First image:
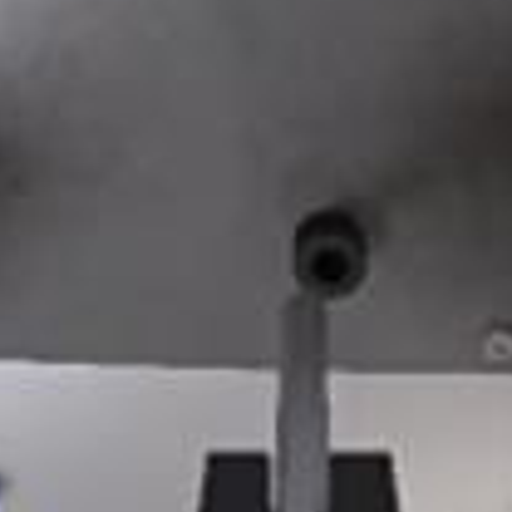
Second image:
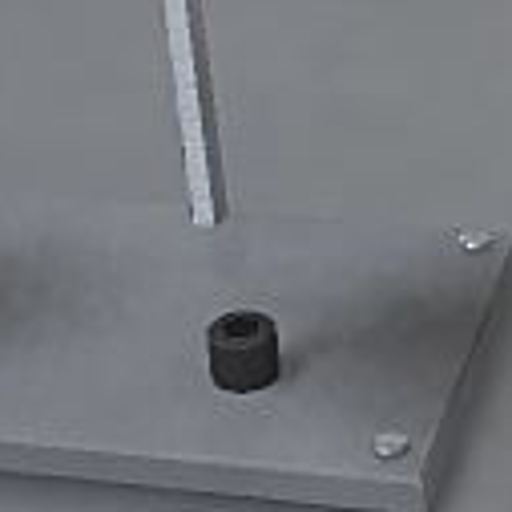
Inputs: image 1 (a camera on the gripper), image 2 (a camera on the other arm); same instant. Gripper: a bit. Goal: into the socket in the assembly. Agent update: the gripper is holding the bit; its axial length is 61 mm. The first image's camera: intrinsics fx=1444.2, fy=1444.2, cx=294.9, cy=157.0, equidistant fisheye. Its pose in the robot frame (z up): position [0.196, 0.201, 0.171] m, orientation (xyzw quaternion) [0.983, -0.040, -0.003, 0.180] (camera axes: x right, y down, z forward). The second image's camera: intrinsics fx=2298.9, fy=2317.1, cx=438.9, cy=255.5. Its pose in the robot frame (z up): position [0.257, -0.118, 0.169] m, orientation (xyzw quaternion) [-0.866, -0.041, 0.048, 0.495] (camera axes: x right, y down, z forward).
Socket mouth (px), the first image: [330, 267]
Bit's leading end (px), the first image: [304, 307]
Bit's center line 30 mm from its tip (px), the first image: [301, 454]
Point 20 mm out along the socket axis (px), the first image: [336, 345]
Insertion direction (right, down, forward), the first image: [-0.01, -0.35, 0.94]
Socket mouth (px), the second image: [241, 327]
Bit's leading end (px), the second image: [210, 218]
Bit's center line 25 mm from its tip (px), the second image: [185, 37]
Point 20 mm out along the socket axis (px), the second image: [227, 190]
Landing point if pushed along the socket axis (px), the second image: [220, 317]
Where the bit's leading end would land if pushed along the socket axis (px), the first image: [302, 252]

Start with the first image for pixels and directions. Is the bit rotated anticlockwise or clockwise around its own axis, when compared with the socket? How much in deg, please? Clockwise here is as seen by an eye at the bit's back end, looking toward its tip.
Can't tell exactly from this view: somewhere between 11° clockwise and 20° anticlockwise. I'd look again from closer, or from another side.

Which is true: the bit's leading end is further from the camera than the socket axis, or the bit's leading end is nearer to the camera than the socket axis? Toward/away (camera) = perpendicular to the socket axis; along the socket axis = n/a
Nearer

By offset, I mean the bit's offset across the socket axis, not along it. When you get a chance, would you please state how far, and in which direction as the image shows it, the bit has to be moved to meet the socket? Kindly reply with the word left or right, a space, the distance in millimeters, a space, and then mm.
right 3 mm

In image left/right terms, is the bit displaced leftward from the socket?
Yes

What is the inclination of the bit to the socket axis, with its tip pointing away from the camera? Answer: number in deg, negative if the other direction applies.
0
